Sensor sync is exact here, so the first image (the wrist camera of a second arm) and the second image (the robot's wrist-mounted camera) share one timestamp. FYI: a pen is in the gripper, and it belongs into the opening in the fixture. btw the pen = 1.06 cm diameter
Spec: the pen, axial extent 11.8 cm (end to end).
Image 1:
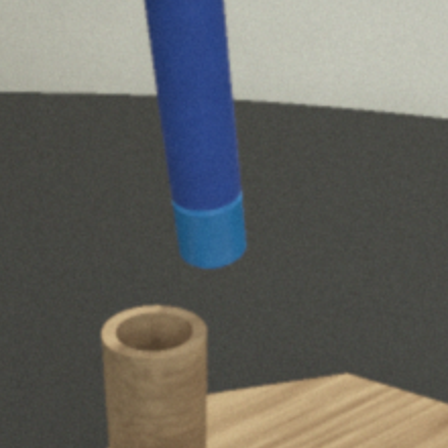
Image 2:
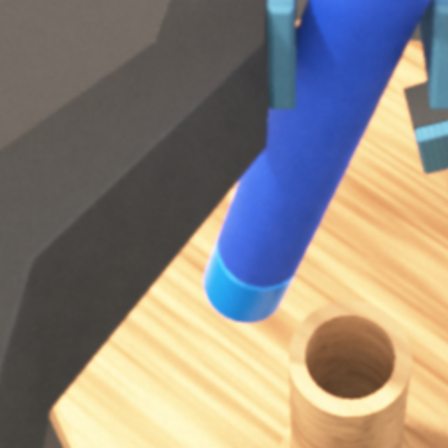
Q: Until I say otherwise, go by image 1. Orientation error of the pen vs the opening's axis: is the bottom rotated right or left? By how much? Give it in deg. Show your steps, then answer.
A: Bottom at [213, 252]
30 mm back along its center line: [193, 85]
If it were straight, that would be at [216, 69]
The difference has a component of 23.0 px left
At about 7.03 px/mm, that's 23.0 / 7.03 = 3.3 mm
Its rear end leans asin(3.3 / 30) = 6° that way, so its bottom points right
Final answer: right, 6°

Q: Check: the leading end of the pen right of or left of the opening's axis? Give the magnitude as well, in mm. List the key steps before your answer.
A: Bottom at [213, 252], opening at [154, 331]
Gap along the axis ≈ 7.6 mm
Pushed straight in, it lands at [212, 293]
Its miss has a component of 58.9 px right
Scale that way ≈ 6.36 px/mm
Offset = 58.9 / 6.36 = 9.3 mm
Final answer: right, 9.3 mm

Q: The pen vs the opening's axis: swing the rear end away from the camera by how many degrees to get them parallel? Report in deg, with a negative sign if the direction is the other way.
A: 12

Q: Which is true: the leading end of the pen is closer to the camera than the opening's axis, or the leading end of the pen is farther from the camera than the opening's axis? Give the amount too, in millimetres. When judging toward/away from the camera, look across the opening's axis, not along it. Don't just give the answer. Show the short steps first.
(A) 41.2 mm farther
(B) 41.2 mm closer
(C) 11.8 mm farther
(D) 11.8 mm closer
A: Image 1: bottom at [213, 252], opening at [154, 331]
Image 2: bottom at [242, 287], opening at [350, 356]
Let g be the gap along the axis, d the offset away from image 1's camera, and s the offset to the right in image 1
s ≈ 9.3 mm
In image 1 it looks 12.3 mm out along the axis: 0.87 g + 0.5 d - 0.02 s = 12.3
In image 2 it looks -14.2 mm across the axis (right is positive): -0.95 d - 0.32 s = -14.2
Solving: g = 7.6 mm, d = 11.8 mm
Final answer: C

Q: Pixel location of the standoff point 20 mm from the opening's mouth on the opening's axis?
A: [151, 210]

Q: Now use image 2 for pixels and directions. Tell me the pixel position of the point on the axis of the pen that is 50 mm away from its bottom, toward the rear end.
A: [333, 79]

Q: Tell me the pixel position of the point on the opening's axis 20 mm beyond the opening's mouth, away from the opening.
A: [353, 281]

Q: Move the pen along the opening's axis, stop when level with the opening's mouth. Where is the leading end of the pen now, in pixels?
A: [244, 315]
